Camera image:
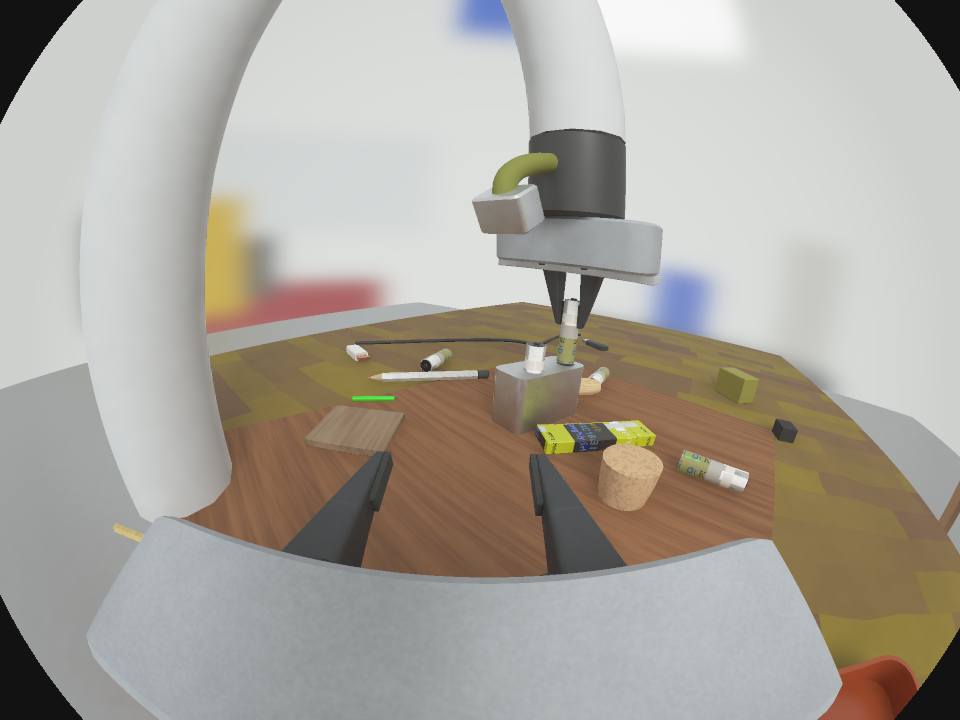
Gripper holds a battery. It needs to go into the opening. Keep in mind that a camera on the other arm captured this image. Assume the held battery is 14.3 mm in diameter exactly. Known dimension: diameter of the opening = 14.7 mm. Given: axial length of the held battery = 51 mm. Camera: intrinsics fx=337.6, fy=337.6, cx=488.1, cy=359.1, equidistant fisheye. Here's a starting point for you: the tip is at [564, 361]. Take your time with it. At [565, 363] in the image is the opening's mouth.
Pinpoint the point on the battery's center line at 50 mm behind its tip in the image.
[573, 300]
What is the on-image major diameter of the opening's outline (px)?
18 px
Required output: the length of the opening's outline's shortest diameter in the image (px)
5 px
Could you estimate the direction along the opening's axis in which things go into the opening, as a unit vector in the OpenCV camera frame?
[-0.08, 0.95, 0.29]
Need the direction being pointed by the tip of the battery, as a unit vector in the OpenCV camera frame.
[-0.10, 0.96, 0.26]
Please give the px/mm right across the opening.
1.2
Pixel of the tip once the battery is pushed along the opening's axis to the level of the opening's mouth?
[564, 363]
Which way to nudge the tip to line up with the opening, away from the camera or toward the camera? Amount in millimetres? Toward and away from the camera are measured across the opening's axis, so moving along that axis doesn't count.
Hard to tell from this view: probably between 9 mm toward and 4 mm away. A closer look or another angle would help.
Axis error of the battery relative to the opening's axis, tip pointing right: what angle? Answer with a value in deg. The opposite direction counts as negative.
-1
